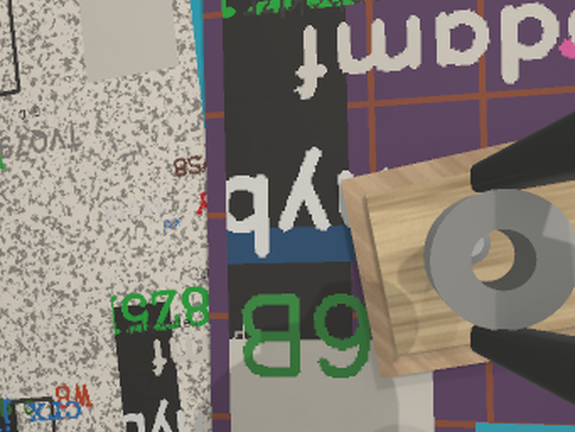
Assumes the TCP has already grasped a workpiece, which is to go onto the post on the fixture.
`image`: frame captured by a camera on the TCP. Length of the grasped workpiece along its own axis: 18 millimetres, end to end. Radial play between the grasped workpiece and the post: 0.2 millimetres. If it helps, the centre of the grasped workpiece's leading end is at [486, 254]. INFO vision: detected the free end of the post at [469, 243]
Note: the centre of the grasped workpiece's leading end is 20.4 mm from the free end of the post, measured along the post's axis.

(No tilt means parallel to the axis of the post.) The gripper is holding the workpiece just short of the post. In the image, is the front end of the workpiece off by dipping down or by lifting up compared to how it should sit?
up
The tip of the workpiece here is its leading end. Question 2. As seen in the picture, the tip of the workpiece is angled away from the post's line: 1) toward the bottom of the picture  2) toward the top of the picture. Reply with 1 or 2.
2
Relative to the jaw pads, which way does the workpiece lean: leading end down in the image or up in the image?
up
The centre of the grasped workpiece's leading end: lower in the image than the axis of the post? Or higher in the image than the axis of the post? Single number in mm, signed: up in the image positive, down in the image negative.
-3.1
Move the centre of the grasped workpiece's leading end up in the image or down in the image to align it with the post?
up
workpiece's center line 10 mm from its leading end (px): [495, 257]
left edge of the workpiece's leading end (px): [423, 255]
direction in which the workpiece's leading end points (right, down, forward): [0.20, -0.06, 0.98]
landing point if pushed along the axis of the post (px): [471, 255]
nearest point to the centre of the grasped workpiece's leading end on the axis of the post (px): [483, 240]
